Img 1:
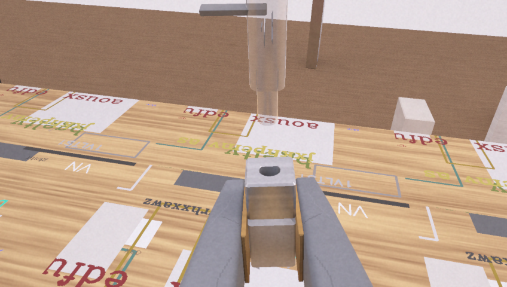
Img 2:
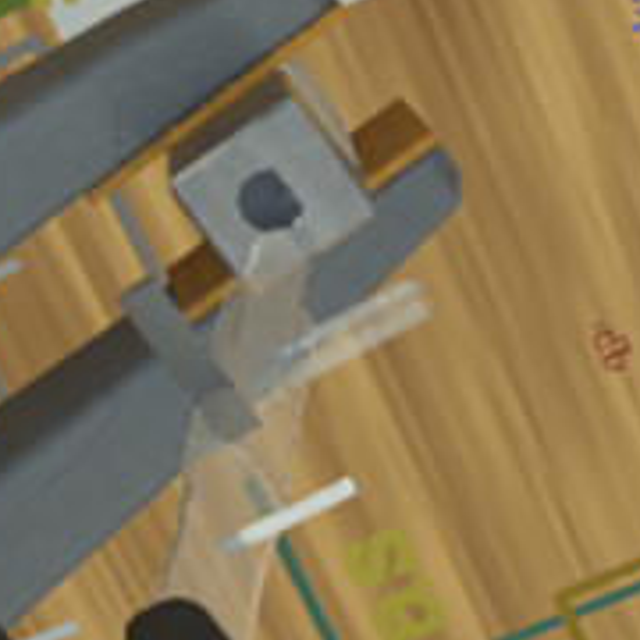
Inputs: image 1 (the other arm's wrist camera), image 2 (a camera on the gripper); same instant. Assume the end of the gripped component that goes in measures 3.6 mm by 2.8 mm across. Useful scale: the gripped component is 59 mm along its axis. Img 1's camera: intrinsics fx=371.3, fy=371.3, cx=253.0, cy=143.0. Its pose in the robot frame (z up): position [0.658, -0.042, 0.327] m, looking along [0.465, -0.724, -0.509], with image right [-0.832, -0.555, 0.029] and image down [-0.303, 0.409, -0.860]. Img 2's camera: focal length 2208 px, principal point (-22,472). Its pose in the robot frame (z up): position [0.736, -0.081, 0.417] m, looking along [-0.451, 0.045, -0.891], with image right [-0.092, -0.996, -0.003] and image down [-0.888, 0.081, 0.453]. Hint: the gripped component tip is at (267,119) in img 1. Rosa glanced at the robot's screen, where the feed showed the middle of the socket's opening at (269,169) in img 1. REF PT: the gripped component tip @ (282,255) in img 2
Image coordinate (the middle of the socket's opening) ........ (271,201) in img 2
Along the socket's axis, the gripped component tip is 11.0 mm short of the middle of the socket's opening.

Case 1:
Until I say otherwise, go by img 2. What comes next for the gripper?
Tilt the gripped component's tail end 10° to the right and 6° nearer to the camera, pivoting on its leading end. Then push it straight in.
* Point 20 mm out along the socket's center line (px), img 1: (265,72)
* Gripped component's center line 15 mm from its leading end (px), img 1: (267,43)
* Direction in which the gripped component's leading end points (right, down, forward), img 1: [0.03, 0.73, 0.68]
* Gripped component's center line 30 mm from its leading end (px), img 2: (223,535)
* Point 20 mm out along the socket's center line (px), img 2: (291,307)
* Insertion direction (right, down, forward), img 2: [0.07, -0.40, 0.91]
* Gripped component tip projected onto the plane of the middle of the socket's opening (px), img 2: (272,200)
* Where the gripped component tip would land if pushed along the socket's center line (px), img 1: (269,169)
